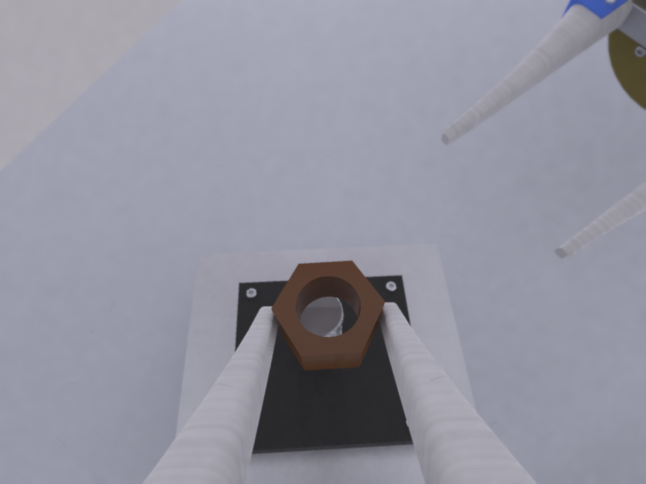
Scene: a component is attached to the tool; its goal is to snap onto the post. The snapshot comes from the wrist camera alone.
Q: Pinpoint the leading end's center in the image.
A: (328, 323)

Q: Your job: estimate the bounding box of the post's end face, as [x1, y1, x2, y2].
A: [293, 289, 341, 334]

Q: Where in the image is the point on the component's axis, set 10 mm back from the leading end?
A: (328, 310)

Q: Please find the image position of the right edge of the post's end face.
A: (341, 311)

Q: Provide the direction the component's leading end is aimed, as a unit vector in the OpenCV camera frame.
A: [0.02, 0.52, 0.85]

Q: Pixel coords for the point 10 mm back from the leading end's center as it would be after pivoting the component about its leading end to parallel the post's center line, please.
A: (329, 310)

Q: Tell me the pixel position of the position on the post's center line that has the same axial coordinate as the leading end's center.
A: (317, 307)

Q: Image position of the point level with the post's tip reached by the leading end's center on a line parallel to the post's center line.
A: (328, 327)

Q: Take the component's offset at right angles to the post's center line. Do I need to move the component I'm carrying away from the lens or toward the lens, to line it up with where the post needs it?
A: I need to move it away from the lens.

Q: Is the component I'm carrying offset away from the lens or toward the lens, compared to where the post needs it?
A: It's offset toward the lens.

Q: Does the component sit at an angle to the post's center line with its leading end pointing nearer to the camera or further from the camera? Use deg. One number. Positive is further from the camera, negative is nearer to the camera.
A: 0
